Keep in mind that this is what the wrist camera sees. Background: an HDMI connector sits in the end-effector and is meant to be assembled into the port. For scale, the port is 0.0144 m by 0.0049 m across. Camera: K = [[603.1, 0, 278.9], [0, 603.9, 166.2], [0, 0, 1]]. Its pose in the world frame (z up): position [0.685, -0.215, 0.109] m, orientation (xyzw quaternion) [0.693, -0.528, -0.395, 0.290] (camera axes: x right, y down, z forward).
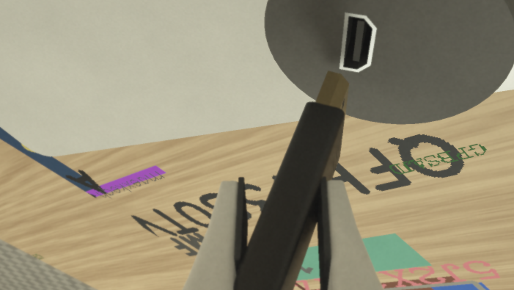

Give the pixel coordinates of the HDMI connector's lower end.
(337, 96)
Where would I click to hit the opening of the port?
(357, 44)
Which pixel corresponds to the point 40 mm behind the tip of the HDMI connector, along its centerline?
(272, 267)
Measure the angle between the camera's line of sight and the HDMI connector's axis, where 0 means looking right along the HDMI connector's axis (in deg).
50.0°
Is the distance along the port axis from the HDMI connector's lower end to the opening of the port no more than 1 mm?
No
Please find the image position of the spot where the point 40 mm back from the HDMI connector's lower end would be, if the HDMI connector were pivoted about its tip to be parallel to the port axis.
(291, 275)
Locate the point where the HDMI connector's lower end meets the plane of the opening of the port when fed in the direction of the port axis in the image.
(344, 67)
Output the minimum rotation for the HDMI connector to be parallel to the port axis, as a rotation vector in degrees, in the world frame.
[5, -1, 0]
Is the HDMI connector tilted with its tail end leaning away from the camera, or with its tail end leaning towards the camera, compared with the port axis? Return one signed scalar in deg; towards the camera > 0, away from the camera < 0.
+1.1
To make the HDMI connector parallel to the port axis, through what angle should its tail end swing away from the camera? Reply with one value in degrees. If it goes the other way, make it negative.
+1.1
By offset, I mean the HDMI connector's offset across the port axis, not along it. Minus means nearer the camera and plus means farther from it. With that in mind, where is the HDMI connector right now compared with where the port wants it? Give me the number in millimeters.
+7.5 mm
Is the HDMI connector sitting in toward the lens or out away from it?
out
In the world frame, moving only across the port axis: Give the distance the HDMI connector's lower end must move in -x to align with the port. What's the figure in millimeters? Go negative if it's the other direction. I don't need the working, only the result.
-7.6
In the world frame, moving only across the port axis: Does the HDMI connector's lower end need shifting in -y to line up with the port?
Yes
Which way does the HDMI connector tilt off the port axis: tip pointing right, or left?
Right
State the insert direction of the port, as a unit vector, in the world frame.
[0.00, 0.00, -1.00]
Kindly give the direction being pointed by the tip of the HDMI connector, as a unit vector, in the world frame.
[-0.01, -0.09, -1.00]
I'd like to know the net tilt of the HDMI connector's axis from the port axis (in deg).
5.2°
